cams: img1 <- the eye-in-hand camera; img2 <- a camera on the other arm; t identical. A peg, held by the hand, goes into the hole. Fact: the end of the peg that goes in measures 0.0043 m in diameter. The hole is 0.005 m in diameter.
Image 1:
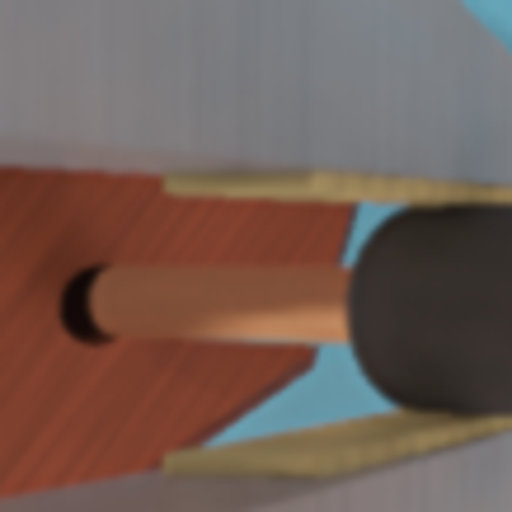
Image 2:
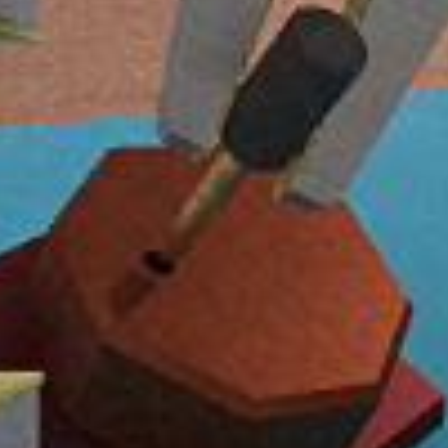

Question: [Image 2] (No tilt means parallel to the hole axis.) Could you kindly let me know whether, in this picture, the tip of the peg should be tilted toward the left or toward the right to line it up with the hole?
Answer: The tip should be tilted toward the right.
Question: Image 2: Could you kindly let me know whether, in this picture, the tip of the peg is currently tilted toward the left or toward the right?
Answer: The tip is tilted toward the left.
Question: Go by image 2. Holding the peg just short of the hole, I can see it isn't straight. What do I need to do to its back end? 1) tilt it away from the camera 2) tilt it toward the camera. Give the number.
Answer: 1
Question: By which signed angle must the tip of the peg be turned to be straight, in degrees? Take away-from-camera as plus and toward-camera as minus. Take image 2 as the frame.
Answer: -6.6°
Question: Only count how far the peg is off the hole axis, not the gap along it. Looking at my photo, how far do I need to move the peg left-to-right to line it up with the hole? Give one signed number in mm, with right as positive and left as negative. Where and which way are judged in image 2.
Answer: -0.6 mm
